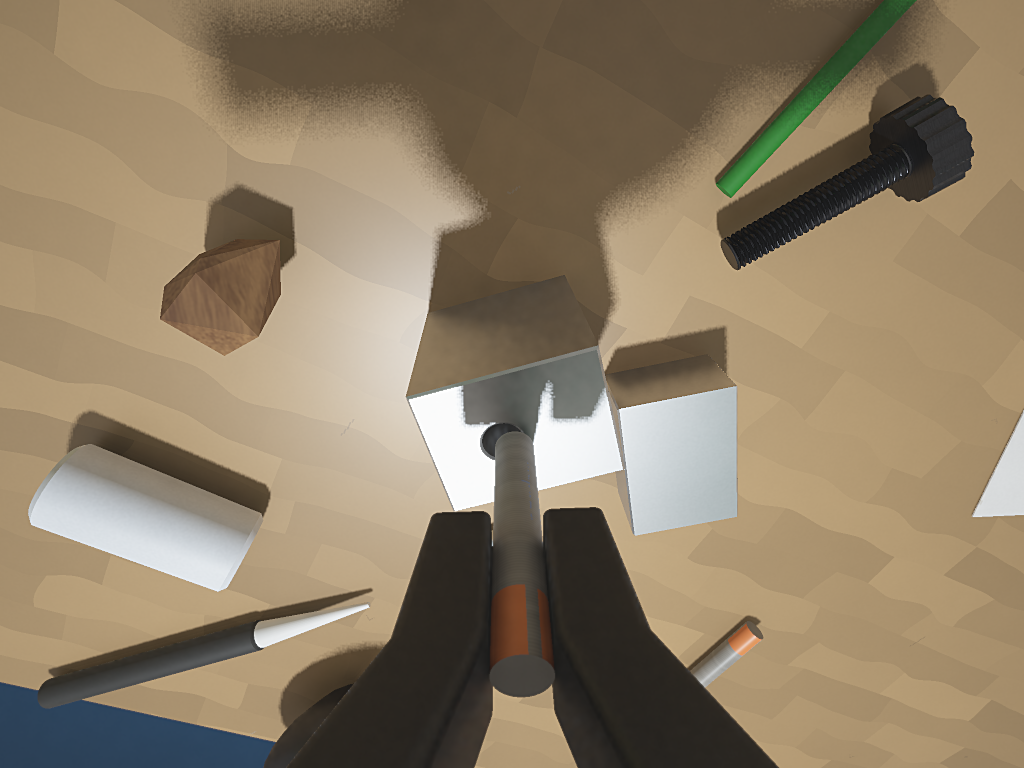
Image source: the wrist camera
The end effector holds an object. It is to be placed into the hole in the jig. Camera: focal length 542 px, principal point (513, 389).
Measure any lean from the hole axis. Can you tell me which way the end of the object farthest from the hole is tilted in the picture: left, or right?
Left

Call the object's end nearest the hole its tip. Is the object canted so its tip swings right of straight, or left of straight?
Right

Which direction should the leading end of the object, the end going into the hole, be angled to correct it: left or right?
left

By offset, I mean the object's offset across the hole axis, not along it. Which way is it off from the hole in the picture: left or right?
Right
